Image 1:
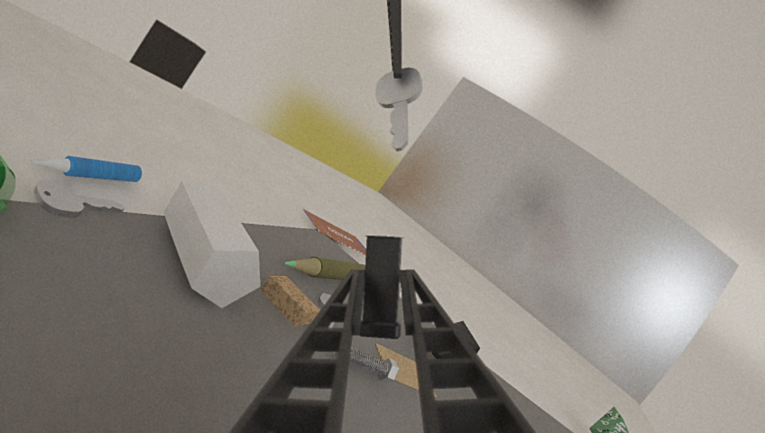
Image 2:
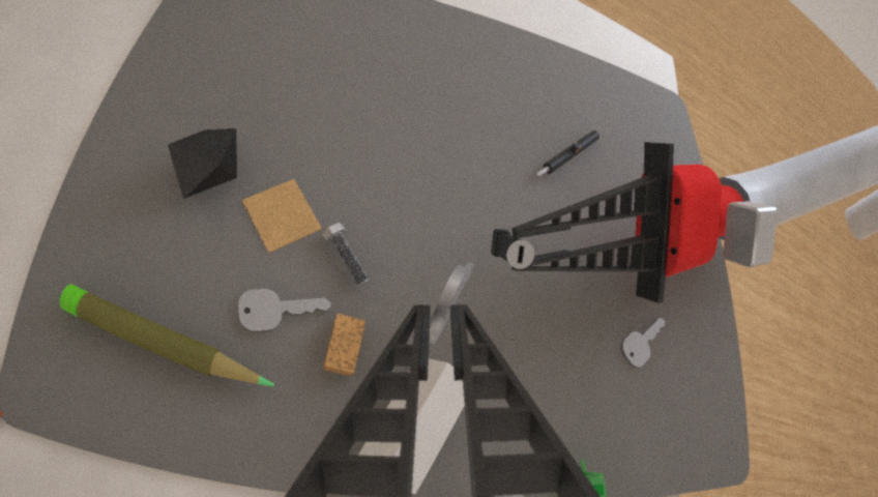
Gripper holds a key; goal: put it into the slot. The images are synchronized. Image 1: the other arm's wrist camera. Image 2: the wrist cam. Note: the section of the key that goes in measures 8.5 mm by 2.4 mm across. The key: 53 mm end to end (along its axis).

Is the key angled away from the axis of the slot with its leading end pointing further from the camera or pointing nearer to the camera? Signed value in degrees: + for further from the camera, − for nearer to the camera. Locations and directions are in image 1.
-24
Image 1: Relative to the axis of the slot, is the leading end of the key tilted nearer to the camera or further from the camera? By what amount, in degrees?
24 degrees nearer
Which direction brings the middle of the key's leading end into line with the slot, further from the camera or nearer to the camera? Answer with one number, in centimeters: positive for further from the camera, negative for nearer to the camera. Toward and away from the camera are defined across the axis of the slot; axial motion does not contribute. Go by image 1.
-3.72
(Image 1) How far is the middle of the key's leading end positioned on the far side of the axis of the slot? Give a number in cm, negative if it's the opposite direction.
+3.72
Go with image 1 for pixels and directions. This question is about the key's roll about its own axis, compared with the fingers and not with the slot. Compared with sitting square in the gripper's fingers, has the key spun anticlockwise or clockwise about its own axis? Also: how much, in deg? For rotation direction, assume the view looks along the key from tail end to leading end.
22 degrees clockwise
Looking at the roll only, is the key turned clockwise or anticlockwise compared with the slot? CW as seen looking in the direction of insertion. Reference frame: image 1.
Clockwise
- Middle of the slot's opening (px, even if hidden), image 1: (384, 237)
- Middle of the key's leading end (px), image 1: (398, 149)
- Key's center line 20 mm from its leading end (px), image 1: (398, 117)
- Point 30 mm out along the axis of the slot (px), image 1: (388, 154)
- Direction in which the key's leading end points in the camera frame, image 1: [-0.02, 0.87, -0.49]
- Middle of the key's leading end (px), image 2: (468, 270)
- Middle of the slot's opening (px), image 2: (520, 254)
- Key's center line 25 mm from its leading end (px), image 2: (456, 289)
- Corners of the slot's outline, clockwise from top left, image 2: (519, 245), (524, 245), (522, 263), (517, 263)
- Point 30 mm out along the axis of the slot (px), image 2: (544, 267)
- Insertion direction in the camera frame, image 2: [-0.19, -0.18, 0.97]
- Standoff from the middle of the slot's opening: 4.19 cm
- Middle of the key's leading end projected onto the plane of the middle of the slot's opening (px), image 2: (446, 250)
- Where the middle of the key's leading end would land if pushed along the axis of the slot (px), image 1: (394, 241)
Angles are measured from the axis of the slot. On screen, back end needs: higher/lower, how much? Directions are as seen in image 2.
Higher, 2°
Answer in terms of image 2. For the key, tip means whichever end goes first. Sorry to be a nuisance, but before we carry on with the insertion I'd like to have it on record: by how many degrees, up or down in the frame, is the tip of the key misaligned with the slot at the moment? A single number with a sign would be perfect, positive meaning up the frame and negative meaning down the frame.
+2°
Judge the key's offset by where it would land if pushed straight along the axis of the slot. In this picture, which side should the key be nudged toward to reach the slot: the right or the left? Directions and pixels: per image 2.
It should be nudged toward the right.
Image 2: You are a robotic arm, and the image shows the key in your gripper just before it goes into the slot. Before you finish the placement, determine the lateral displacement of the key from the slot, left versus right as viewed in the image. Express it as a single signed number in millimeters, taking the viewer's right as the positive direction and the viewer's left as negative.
-37.2 mm
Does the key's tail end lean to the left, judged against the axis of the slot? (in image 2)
Yes
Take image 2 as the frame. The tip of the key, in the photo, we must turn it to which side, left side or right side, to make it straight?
left
